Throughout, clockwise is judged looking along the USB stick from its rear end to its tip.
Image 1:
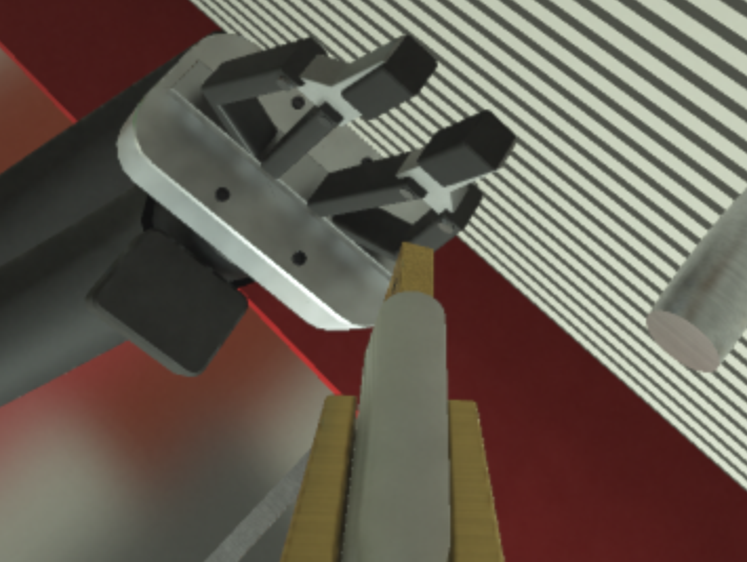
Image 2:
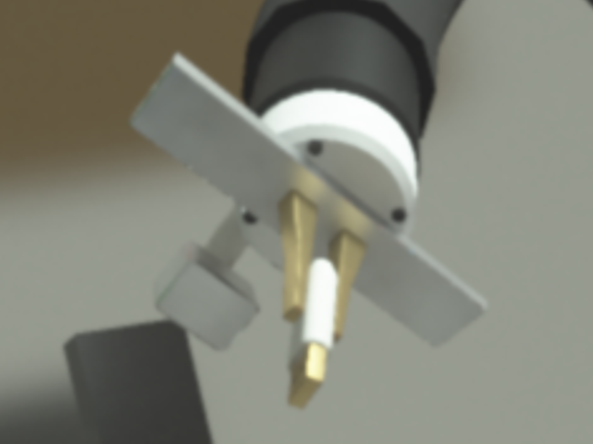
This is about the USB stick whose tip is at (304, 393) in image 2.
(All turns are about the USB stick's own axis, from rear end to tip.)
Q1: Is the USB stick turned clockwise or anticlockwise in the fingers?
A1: clockwise
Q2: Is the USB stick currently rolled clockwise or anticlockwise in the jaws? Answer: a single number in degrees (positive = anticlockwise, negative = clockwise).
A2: -13
